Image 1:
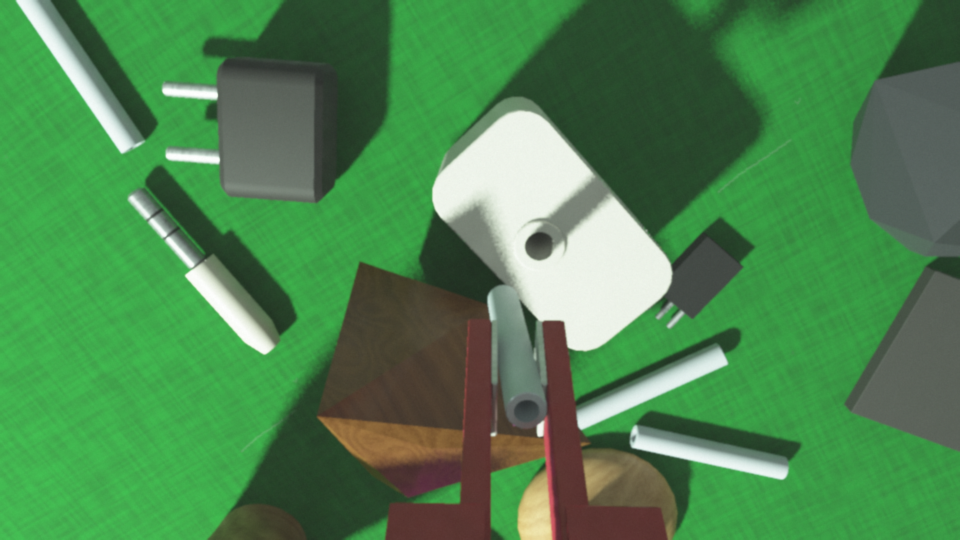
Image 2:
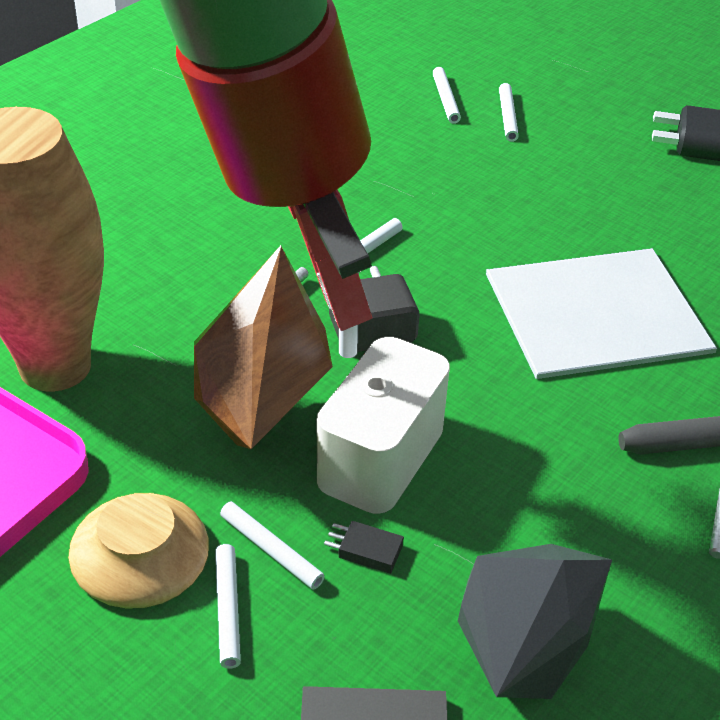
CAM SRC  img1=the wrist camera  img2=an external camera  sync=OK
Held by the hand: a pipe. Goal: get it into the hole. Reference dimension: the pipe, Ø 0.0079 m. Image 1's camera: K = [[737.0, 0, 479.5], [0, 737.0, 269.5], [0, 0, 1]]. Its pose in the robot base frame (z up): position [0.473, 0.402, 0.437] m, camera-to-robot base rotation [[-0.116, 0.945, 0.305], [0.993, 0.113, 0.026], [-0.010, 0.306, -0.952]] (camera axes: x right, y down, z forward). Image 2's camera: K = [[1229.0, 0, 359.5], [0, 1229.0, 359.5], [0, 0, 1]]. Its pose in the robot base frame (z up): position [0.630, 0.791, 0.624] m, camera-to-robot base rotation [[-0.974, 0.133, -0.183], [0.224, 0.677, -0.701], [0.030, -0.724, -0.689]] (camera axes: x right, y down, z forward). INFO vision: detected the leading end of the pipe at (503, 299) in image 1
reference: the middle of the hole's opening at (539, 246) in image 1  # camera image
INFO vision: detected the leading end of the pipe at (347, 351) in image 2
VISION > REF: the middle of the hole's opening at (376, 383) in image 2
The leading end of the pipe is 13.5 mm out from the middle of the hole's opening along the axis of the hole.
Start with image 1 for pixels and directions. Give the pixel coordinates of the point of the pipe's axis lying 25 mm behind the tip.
(512, 341)

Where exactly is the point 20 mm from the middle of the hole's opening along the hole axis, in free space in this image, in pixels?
(545, 269)

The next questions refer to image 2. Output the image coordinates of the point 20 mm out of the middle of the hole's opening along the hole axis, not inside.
(378, 350)

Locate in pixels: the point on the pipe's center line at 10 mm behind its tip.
(348, 335)

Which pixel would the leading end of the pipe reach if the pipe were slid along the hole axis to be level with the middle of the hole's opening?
(347, 373)

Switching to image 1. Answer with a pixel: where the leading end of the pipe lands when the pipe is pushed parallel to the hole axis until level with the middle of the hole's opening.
(502, 282)

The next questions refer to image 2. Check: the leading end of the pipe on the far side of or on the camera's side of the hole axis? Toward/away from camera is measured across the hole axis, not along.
Far side

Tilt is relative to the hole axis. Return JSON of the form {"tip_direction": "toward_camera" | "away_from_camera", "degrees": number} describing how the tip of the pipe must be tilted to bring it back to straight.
{"tip_direction": "toward_camera", "degrees": 4.0}

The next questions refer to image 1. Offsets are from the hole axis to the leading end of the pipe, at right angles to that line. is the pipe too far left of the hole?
yes

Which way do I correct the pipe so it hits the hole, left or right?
right
